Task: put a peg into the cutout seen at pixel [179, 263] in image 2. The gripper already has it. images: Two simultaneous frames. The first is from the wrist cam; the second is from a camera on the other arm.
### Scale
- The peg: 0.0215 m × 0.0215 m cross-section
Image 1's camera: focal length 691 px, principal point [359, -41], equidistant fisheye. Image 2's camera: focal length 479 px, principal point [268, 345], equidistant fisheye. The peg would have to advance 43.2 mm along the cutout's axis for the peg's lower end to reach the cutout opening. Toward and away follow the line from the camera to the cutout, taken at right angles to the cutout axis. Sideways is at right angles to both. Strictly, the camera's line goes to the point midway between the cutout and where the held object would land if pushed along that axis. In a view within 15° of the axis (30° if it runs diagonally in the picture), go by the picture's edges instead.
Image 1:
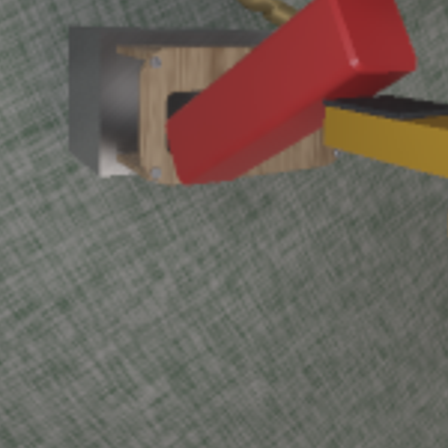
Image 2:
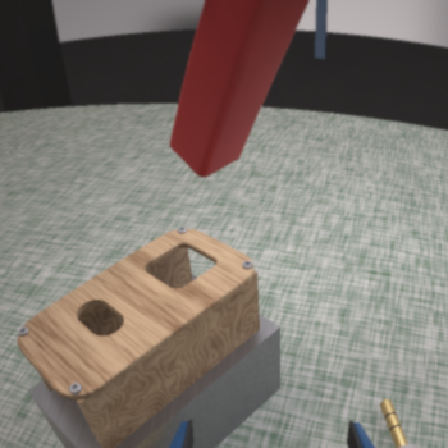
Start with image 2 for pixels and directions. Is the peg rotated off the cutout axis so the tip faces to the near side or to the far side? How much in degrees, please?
27 degrees to the far side
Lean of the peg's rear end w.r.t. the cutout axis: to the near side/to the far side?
Near side
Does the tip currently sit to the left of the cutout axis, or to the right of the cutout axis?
Right
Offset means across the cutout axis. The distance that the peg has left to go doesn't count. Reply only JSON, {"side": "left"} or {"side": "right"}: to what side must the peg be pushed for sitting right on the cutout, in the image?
{"side": "left"}
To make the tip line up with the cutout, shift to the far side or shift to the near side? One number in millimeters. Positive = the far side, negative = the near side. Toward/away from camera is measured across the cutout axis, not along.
-12.7
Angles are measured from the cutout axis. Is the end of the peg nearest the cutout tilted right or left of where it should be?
left
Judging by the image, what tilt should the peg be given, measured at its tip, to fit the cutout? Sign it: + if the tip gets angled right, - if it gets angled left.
14°
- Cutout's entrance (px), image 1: [195, 122]
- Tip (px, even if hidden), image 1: [199, 151]
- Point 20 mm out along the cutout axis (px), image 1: [221, 131]
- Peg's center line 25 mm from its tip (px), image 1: [241, 122]
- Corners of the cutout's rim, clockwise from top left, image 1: [166, 92], [224, 90], [223, 151], [166, 156]
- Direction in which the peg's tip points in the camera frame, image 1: [-0.63, 0.52, 0.57]
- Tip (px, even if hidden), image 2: [204, 151]
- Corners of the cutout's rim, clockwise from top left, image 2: [140, 266], [183, 240], [220, 261], [176, 290]
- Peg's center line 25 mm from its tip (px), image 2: [218, 106]
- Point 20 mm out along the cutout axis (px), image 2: [173, 223]
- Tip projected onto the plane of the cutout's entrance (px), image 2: [213, 241]
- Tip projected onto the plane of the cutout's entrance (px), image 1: [146, 127]
